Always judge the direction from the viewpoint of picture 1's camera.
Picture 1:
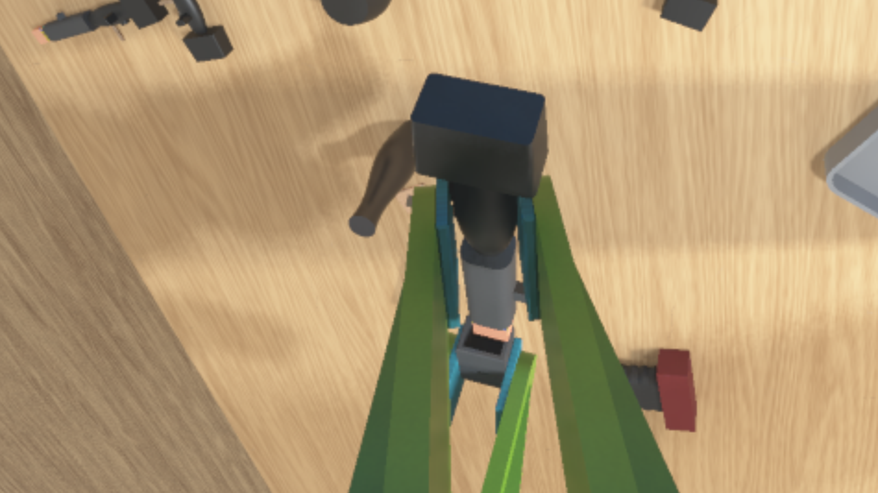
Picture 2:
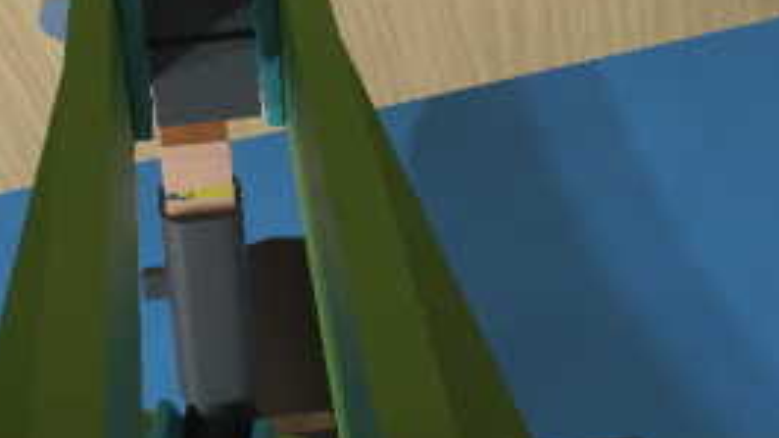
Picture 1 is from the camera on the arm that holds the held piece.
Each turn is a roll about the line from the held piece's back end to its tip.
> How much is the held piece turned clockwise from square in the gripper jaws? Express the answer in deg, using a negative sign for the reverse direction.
+20.1

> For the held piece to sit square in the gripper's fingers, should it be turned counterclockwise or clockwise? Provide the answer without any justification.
counterclockwise

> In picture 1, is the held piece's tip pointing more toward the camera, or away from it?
away
